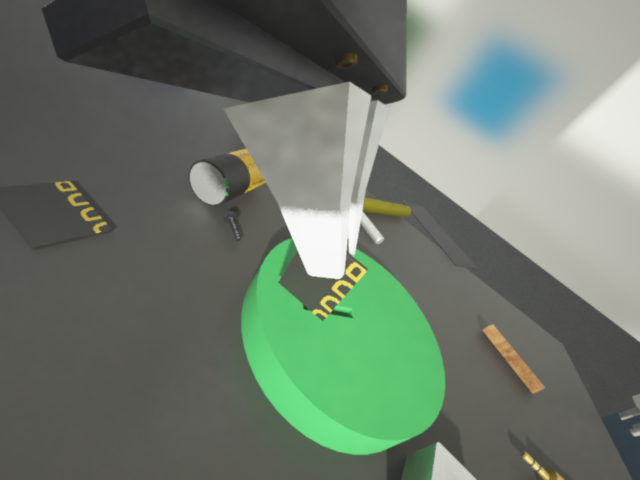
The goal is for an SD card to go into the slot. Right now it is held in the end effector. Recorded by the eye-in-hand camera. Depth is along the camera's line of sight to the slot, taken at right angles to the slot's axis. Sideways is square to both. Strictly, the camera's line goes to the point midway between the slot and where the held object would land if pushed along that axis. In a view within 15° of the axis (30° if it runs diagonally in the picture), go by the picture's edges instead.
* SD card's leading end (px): (301,300)
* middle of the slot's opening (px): (329,309)
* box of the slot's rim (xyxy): [303, 300, 354, 317]
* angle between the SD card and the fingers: 38 deg
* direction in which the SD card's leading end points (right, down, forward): [-0.45, 0.69, 0.56]
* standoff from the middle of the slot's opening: 3.9 mm
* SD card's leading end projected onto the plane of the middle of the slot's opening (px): (296,305)
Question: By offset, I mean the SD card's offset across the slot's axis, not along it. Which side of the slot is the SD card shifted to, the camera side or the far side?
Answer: The camera side, 12.1 mm.
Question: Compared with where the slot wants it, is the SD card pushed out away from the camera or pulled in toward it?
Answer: Pulled in
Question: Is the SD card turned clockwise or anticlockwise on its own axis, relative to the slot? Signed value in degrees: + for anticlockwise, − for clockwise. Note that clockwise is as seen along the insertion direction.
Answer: -41
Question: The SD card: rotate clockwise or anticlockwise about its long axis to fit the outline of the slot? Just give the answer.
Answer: anticlockwise
